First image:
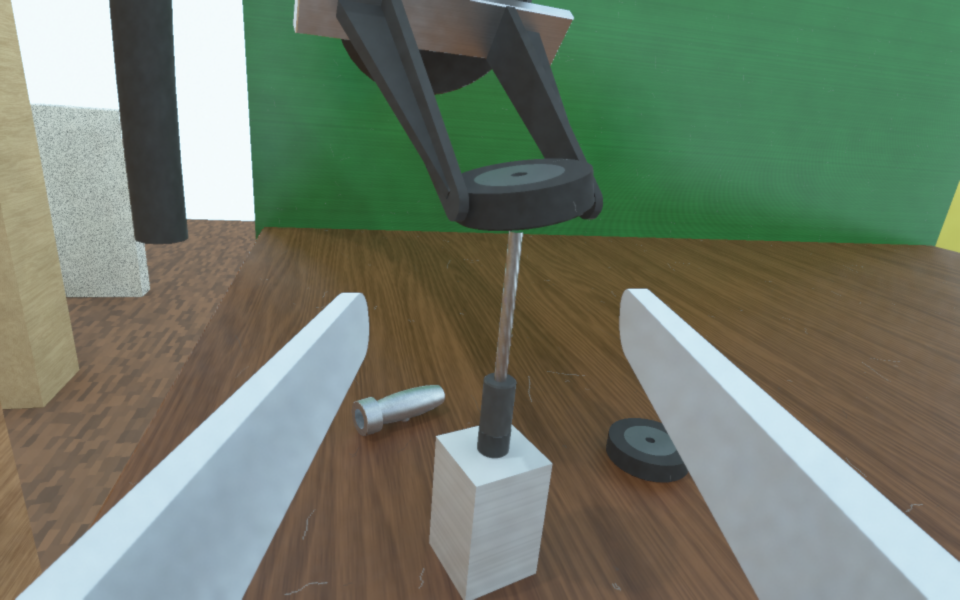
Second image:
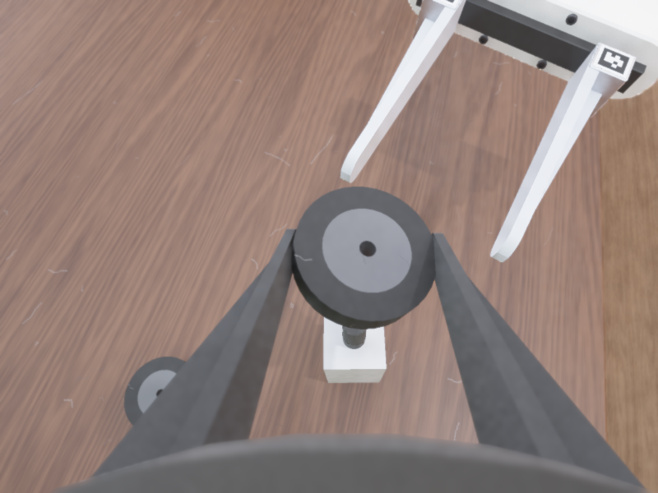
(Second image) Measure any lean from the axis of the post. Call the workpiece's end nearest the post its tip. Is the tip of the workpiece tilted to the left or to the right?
The tip is tilted to the left.
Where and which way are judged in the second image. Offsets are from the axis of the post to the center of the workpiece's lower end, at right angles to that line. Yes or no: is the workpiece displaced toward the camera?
No
